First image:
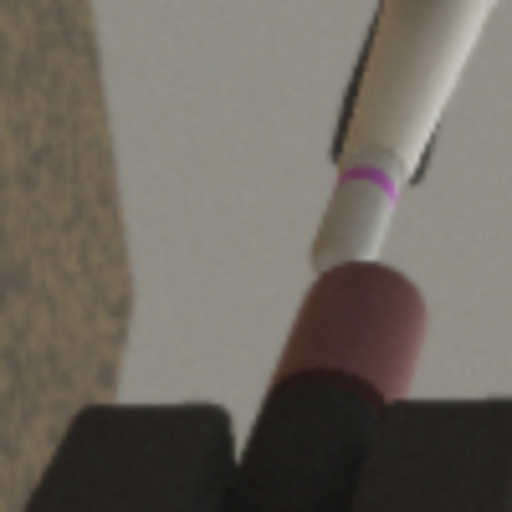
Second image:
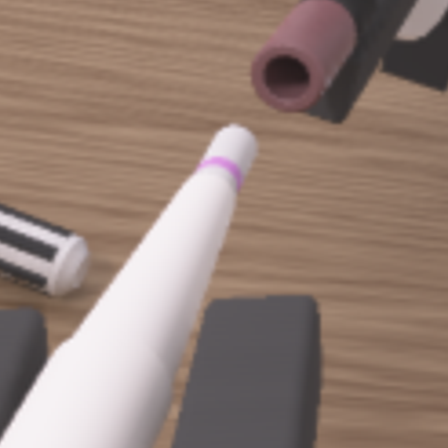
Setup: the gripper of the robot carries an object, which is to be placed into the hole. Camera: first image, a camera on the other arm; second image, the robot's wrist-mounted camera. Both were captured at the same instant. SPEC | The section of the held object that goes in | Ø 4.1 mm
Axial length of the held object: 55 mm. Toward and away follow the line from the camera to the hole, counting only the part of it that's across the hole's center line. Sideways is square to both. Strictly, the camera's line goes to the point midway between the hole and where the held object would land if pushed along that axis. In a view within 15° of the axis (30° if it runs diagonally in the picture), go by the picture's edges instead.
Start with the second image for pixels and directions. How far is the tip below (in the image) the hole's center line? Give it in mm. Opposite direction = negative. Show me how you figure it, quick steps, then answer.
Tip at [238, 141], hole at [286, 78]
Gap along the axis ≈ 8.6 mm
Pushed straight in, it lands at [265, 104]
Its miss has a component of 26.5 px toward the bottom of the picture
Scale that way ≈ 9.59 px/mm
Offset = 26.5 / 9.59 = 2.8 mm
Answer: 2.8
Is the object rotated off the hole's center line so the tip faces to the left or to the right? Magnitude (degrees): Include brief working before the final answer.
Tip at [238, 141]
30 mm back along its center line: [148, 312]
If it were straight, that would be at [112, 312]
The difference has a component of 36.2 px to the right
At about 12.83 px/mm, that's 36.2 / 12.83 = 2.8 mm
Its tail end leans asin(2.8 / 30) = 5° that way, so its tip points to the left
Answer: 5° left
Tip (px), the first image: [337, 269]
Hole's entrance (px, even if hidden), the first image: [365, 315]
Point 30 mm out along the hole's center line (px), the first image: [434, 113]
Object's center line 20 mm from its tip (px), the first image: [394, 116]
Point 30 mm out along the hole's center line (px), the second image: [178, 226]
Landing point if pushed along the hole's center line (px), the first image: [311, 336]
